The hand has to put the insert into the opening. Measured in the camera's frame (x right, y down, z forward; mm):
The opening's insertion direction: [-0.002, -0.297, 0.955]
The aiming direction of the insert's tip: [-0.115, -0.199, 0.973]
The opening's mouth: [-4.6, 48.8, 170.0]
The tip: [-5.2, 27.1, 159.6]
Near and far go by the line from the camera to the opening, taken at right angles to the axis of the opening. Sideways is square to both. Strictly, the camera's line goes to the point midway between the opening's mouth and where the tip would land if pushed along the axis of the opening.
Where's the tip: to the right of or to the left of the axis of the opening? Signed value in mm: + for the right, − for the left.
-1.9
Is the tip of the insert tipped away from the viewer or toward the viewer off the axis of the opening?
Away
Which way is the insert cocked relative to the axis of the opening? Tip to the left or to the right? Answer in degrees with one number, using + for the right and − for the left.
-6
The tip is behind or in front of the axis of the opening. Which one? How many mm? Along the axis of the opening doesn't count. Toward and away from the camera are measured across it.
23.8 mm in front
